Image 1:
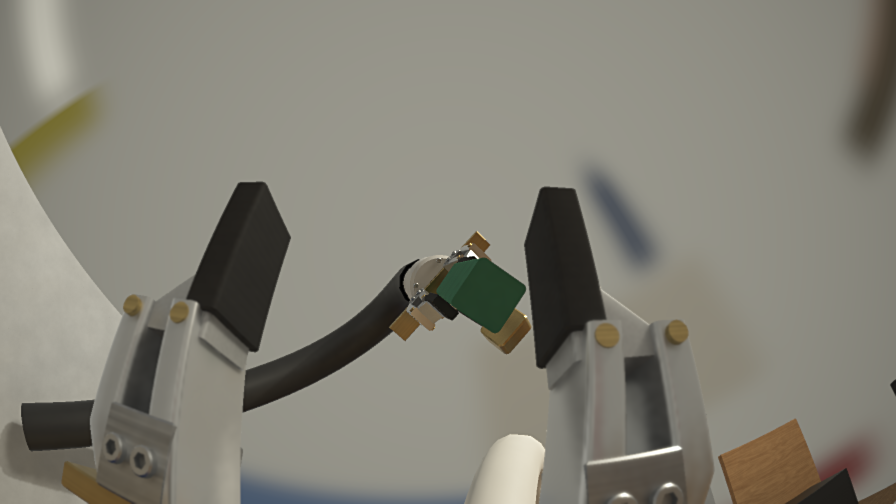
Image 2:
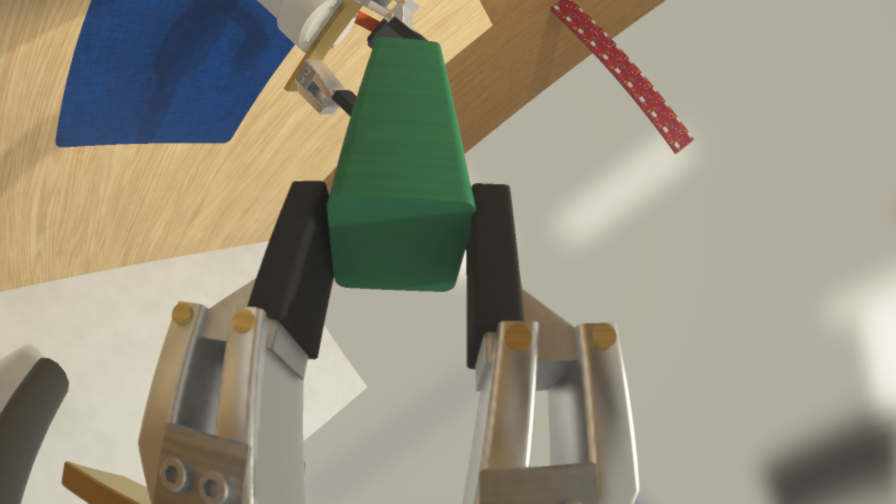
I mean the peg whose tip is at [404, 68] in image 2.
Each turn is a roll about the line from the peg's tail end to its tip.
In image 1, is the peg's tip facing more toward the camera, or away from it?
Toward

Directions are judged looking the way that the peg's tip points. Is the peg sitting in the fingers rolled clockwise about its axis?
Yes

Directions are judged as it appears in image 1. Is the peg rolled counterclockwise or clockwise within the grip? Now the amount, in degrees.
8 degrees counterclockwise

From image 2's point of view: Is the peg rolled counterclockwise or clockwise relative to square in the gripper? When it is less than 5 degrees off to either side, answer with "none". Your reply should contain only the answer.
Clockwise

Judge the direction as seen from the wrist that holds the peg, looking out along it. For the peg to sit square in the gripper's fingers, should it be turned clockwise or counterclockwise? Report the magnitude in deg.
8 degrees counterclockwise
